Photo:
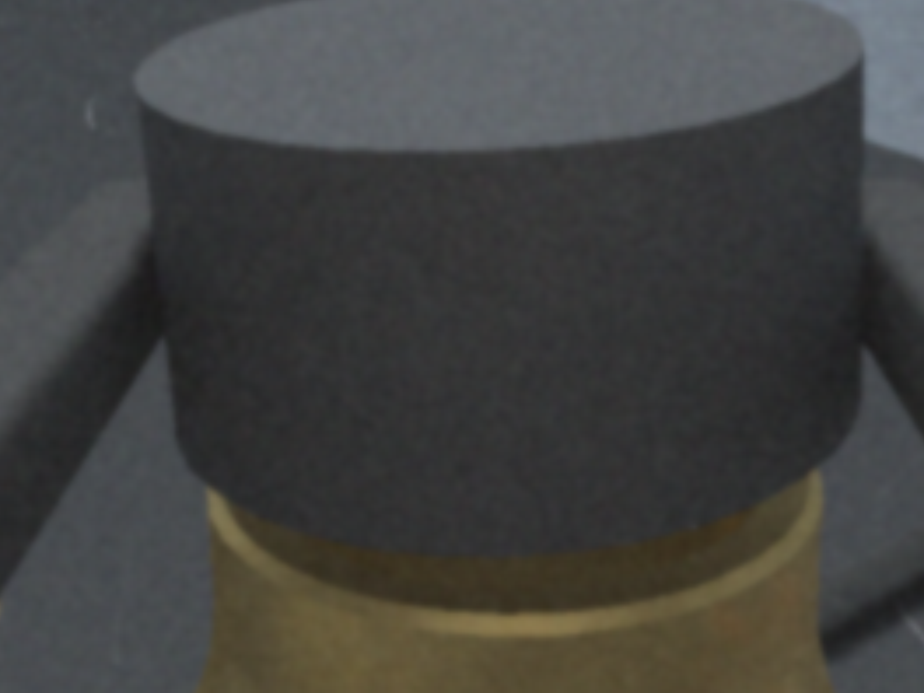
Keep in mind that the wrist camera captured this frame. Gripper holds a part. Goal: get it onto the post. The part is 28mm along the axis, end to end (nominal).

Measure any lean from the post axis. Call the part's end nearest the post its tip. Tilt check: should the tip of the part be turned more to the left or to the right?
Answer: left
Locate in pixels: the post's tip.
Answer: (515, 460)
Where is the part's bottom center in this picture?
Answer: (517, 389)
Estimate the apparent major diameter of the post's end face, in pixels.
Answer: 590
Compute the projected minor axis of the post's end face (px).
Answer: 267
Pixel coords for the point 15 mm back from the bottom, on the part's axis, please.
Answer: (507, 213)
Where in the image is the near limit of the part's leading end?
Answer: (517, 558)
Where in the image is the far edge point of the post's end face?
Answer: (515, 346)
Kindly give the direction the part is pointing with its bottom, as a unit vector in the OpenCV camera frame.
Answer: [0.05, 0.96, 0.29]
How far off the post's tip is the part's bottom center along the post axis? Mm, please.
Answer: 6.3 mm
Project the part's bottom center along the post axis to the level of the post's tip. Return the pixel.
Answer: (516, 459)
